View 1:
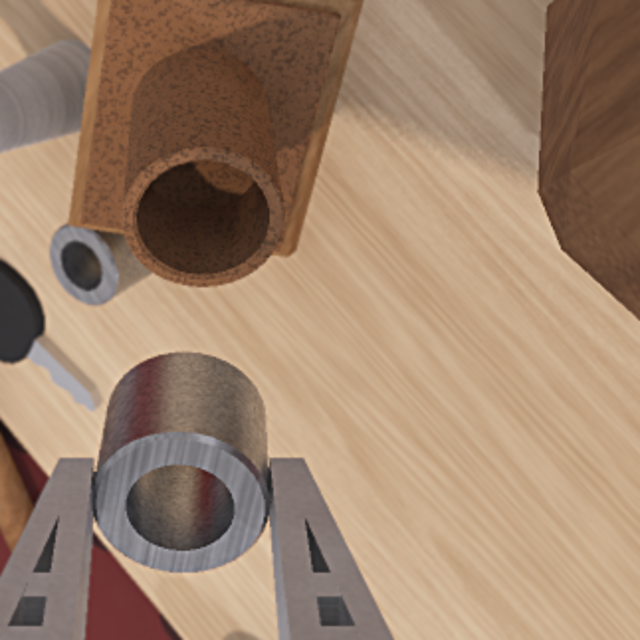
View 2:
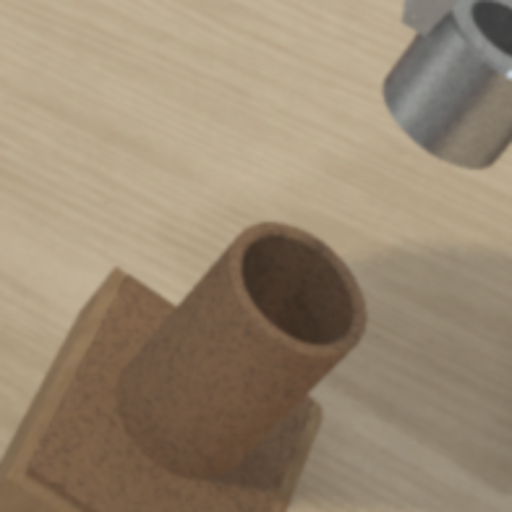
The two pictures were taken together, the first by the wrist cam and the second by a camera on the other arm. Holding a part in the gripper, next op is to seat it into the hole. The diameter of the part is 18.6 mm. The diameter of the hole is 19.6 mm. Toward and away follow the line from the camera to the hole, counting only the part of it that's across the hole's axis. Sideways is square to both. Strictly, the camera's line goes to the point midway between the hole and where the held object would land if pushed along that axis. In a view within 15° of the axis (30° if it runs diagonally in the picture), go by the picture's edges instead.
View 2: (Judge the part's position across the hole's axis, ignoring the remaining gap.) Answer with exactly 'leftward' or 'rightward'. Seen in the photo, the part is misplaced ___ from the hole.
leftward
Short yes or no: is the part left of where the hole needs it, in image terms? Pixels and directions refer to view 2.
Yes
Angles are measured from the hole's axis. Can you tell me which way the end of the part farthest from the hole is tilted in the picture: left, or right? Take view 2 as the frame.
Left
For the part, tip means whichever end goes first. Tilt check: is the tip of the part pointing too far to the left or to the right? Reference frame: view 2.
right
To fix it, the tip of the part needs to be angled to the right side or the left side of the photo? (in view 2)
It needs to be angled to the left side.
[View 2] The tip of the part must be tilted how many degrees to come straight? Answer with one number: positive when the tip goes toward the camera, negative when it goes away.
-5°
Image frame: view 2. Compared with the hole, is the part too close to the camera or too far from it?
Too close
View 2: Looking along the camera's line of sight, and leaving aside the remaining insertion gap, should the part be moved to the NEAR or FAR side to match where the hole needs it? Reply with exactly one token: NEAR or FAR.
FAR
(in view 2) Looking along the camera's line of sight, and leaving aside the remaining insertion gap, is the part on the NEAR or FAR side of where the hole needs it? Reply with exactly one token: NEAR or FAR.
NEAR
